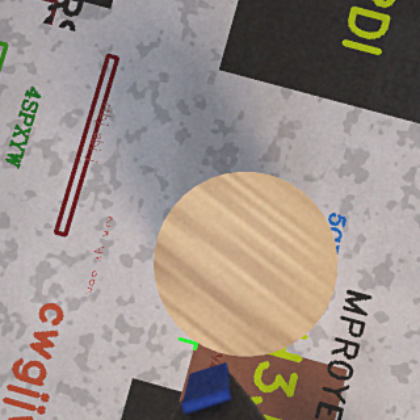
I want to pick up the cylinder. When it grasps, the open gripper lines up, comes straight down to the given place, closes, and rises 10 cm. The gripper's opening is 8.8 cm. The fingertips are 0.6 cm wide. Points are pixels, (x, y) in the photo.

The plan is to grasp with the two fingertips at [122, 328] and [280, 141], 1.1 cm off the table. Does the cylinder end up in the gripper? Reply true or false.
true
